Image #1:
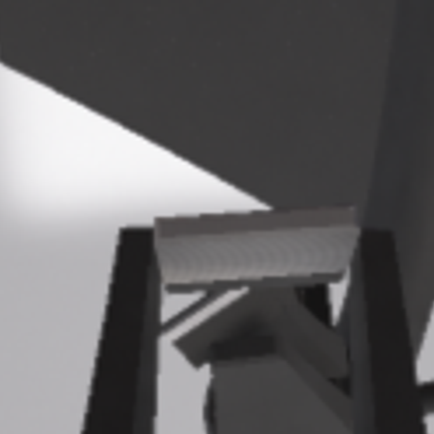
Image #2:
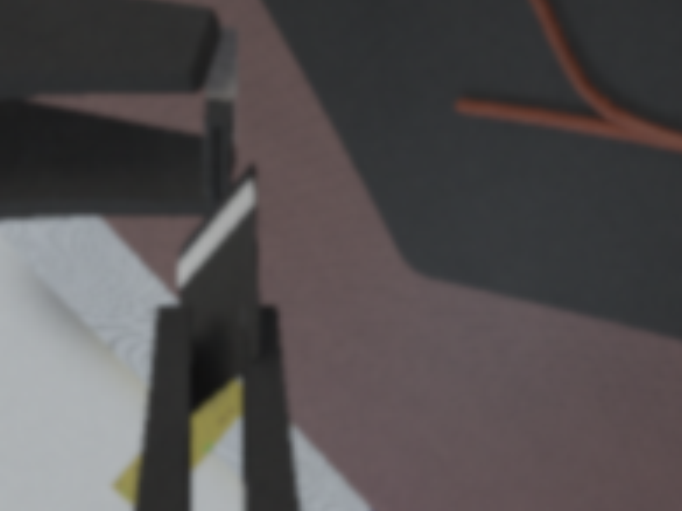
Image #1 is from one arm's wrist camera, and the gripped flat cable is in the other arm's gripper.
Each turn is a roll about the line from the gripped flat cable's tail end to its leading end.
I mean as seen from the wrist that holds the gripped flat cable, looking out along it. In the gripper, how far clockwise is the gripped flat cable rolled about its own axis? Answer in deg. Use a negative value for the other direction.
29

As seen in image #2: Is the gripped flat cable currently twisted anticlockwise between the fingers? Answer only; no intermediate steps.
No

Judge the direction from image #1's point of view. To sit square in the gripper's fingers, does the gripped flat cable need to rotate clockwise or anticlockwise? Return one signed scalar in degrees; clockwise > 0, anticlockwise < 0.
29
